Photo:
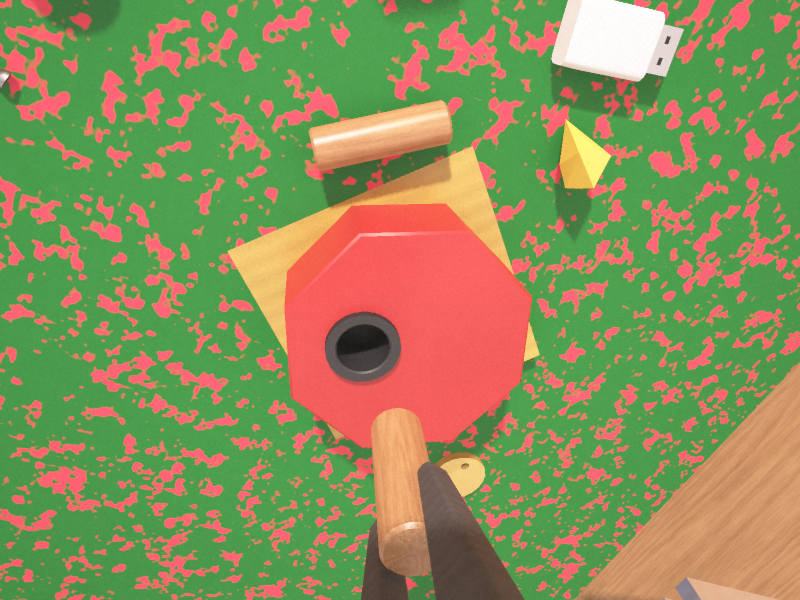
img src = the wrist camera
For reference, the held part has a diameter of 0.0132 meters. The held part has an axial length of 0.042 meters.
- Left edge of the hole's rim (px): (337, 355)
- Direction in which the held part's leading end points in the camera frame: [-0.09, -0.34, 0.93]
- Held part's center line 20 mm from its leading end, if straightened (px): (408, 483)
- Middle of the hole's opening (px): (363, 349)
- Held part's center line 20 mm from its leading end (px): (403, 477)
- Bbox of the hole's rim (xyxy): [336, 325, 390, 372]

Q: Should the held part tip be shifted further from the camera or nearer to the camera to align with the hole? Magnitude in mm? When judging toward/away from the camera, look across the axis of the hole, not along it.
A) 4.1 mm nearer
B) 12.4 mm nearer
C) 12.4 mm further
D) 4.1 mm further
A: A

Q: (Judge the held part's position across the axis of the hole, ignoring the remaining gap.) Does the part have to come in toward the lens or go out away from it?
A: in

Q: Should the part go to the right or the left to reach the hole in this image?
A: The left

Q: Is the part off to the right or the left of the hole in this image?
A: The right
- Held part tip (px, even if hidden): (396, 428)
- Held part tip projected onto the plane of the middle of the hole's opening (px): (379, 357)

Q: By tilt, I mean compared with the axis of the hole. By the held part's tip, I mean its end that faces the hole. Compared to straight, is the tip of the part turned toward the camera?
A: No

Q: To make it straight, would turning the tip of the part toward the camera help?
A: Yes
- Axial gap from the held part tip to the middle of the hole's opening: 36.0 mm

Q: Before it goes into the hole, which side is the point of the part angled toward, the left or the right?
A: It's angled toward the right.

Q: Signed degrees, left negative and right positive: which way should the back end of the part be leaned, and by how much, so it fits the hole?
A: +3°
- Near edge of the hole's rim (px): (358, 326)
